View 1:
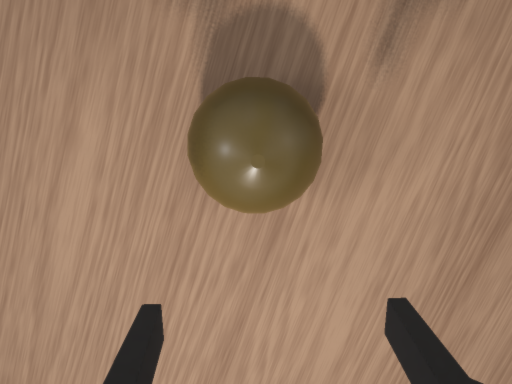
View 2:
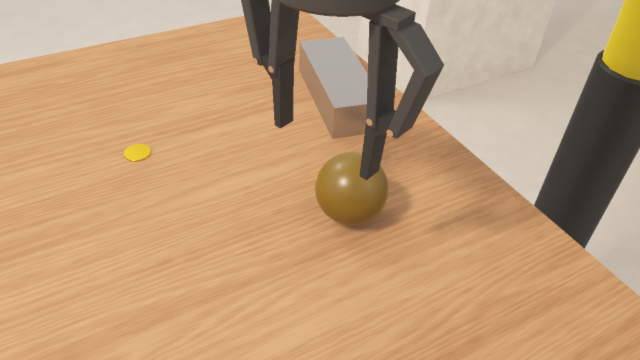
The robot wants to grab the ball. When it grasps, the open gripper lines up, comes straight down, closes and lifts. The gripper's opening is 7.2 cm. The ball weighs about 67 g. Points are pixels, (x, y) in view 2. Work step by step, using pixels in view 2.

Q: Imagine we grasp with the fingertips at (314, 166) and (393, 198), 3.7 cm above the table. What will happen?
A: Way in: clear.
The fingers overlap it by 2.2 cm from their tips.
Width at the pads: 5.7 cm
Once gripped, the pads press on it about 10° from head-on.
Weight: about 67 g
Center of mass: (351, 188), 0.1 cm horizontally from the middle of where it's gripped
The pads can hold that.
Answer: It's held firmly, and lifts cleanly.
